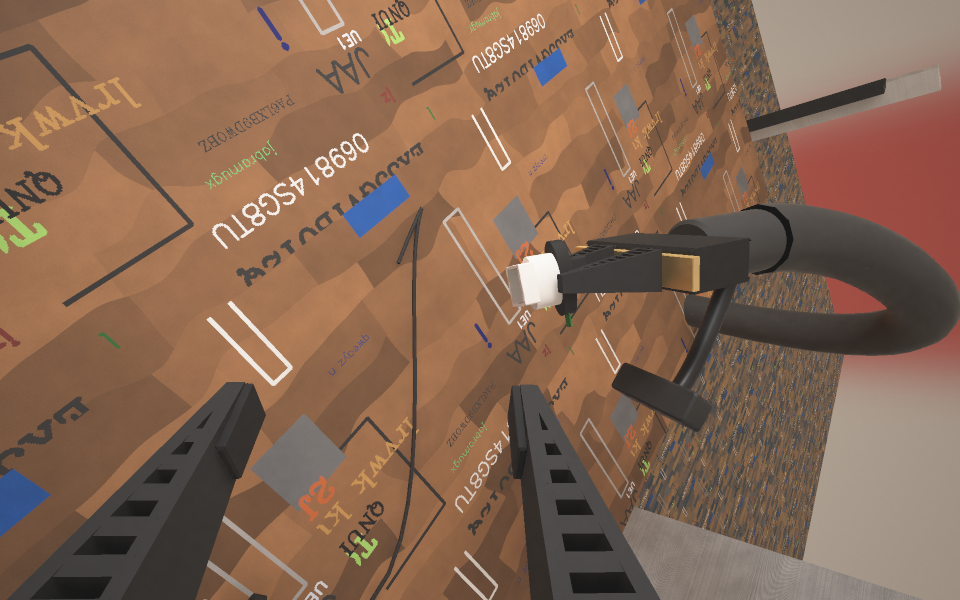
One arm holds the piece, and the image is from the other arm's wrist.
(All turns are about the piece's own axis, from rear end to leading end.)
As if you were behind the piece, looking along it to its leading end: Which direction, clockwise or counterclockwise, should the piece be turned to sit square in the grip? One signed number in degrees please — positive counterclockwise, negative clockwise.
+13.2

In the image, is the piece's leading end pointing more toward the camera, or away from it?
toward

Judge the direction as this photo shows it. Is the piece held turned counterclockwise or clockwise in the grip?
counterclockwise

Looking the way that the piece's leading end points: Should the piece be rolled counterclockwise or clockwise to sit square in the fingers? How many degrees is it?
13.2° counterclockwise
